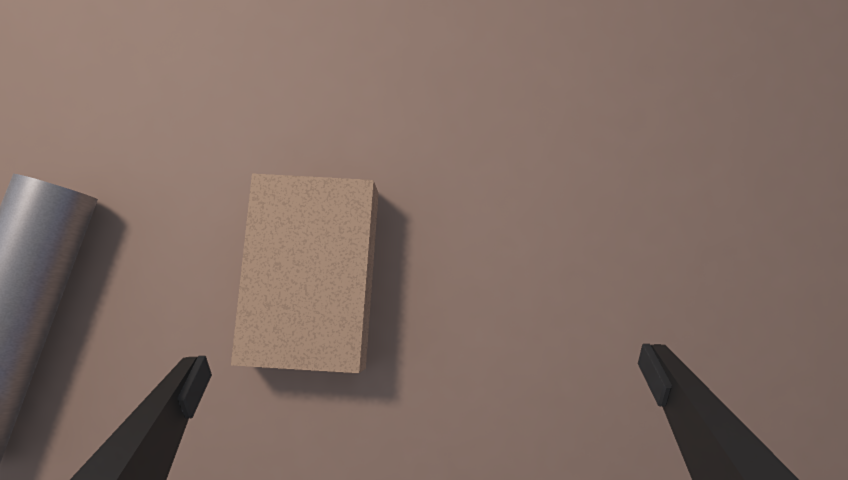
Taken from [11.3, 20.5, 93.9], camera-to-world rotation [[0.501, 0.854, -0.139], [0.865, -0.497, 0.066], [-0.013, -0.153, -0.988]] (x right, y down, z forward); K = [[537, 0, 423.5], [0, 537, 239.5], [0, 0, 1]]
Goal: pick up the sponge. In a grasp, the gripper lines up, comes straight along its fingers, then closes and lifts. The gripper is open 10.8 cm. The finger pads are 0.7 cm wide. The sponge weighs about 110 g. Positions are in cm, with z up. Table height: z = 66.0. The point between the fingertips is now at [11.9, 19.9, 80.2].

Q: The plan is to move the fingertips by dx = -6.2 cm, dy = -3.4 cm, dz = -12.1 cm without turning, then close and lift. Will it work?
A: Yes

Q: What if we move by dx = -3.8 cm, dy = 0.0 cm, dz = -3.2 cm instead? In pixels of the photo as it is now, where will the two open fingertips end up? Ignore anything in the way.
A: [197, 251] and [534, 242]

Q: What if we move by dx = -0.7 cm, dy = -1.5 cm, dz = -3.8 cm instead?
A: [206, 360] and [541, 351]

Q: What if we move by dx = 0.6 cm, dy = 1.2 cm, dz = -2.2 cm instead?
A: [287, 356] and [656, 346]

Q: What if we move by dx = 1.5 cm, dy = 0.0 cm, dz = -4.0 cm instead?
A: [278, 395] and [615, 386]

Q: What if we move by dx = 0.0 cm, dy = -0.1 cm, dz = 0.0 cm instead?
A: [205, 367] and [634, 355]

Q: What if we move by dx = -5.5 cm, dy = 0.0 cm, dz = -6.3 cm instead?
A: [213, 223] and [495, 214]

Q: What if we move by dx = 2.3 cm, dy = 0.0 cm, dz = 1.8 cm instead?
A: [224, 465] and [731, 452]
